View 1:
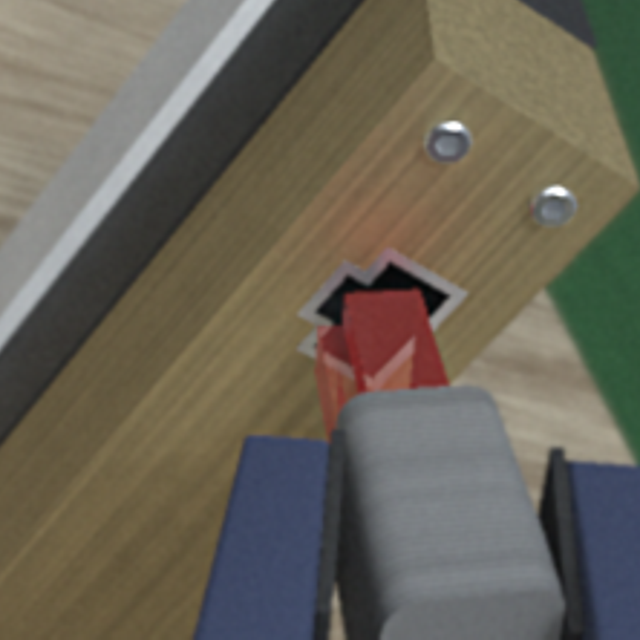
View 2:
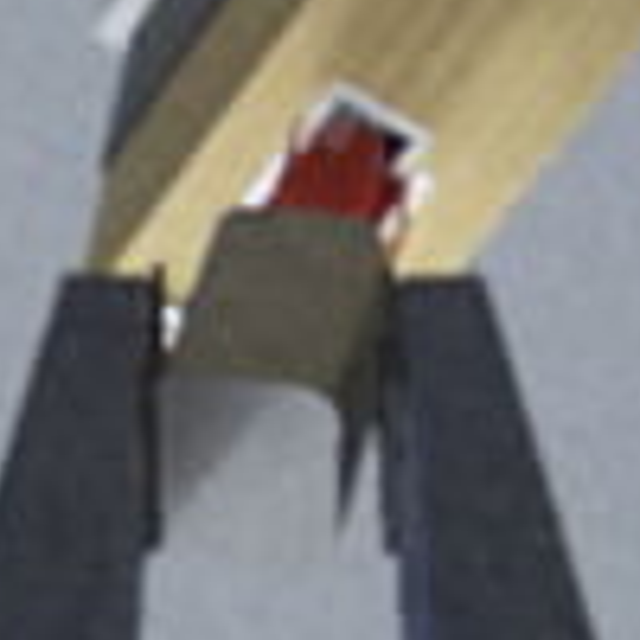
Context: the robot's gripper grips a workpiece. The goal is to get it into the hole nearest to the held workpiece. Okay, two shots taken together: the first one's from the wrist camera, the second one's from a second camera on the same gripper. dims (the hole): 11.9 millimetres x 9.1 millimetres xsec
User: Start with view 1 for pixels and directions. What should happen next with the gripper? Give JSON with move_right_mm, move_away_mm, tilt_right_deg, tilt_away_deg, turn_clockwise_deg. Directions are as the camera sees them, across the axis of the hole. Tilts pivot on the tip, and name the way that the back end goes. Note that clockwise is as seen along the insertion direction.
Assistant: {"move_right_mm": 0.5, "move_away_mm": -0.5, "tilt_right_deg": -8, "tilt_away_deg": 3, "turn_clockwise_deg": 32}
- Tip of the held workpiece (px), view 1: (377, 344)
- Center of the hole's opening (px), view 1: (381, 321)
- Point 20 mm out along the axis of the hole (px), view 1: (389, 500)
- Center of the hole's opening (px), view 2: (335, 173)
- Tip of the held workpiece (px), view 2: (340, 183)
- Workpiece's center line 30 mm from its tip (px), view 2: (259, 436)
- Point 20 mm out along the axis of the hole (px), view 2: (324, 320)
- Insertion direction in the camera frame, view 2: [0.11, -0.59, 0.80]
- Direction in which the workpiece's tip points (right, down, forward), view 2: [0.24, -0.62, 0.74]
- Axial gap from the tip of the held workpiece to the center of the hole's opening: 2 mm
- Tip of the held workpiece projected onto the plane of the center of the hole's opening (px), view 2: (341, 167)
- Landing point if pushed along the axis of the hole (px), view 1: (376, 325)

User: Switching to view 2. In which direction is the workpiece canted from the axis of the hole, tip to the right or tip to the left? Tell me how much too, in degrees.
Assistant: Right, 7.9 degrees

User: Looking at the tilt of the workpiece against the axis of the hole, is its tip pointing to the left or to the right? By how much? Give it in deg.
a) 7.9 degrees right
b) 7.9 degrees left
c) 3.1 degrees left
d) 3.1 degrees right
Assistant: a
